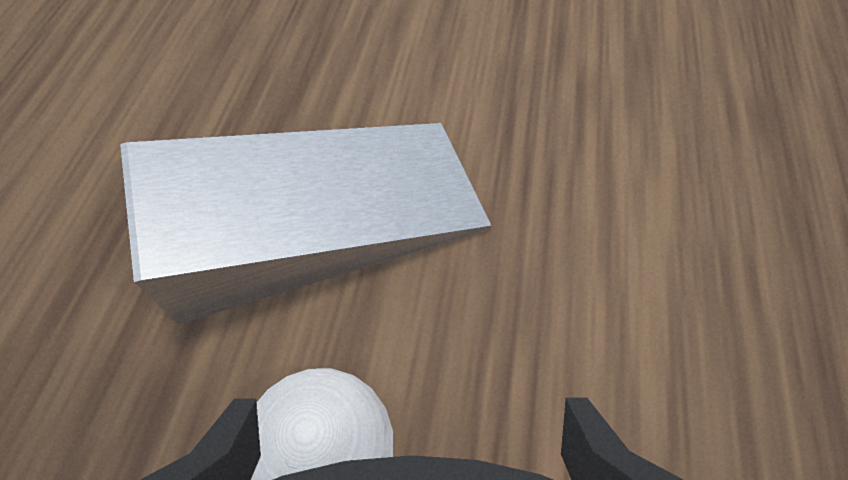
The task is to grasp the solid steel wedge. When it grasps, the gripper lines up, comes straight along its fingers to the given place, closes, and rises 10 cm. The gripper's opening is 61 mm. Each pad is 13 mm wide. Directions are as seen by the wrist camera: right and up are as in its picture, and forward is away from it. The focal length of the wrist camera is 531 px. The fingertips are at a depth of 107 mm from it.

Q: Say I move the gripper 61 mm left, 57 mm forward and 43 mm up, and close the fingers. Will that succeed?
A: No
